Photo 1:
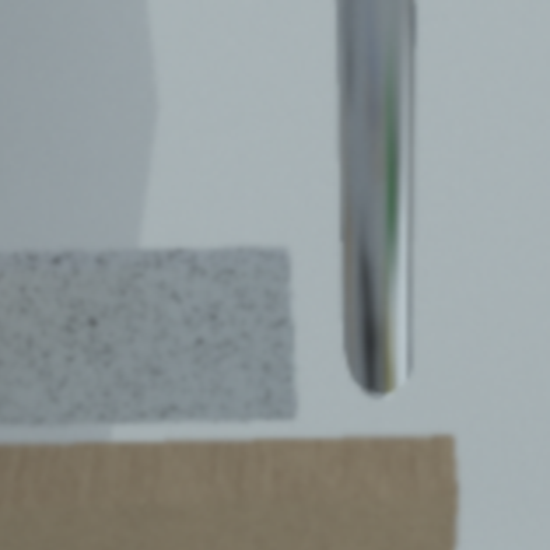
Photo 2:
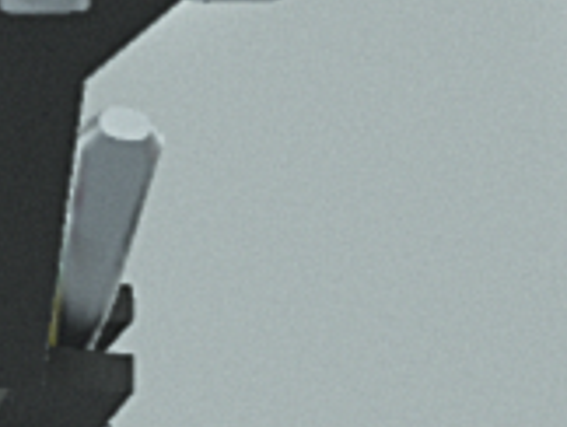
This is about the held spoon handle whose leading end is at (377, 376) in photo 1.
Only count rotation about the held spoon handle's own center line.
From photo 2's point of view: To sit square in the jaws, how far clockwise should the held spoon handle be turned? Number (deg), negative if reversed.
-11
